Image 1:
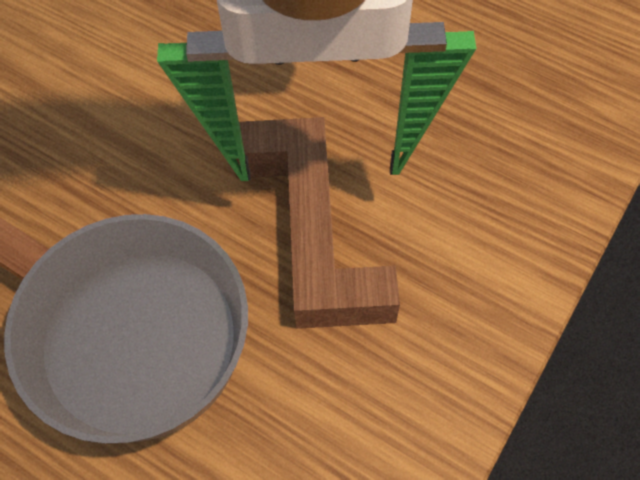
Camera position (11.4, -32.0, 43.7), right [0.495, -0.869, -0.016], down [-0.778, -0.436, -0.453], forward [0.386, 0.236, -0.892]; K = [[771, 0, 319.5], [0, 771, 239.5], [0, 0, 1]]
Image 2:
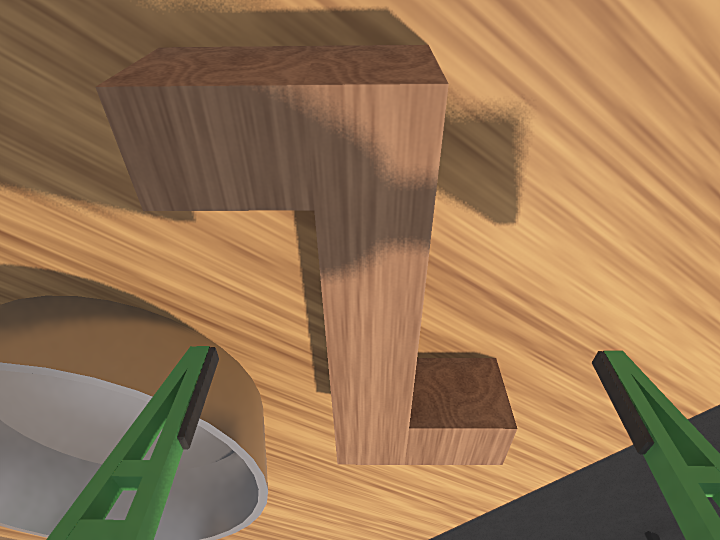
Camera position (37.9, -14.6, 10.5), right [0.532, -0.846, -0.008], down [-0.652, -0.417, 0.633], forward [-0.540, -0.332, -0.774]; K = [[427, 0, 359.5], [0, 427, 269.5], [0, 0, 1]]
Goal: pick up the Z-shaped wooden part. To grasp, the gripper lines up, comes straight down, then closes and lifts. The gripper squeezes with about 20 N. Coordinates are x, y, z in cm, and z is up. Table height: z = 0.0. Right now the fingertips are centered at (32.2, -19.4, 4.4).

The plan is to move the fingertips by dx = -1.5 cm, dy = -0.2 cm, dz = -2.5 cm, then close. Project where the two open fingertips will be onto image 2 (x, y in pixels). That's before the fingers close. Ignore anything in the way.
(227, 315) and (517, 318)

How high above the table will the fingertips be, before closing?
1.9 cm

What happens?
It's held firmly, and lifts cleanly.

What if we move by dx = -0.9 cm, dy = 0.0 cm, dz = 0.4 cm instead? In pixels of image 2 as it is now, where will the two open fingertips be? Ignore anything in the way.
(198, 390) and (567, 394)
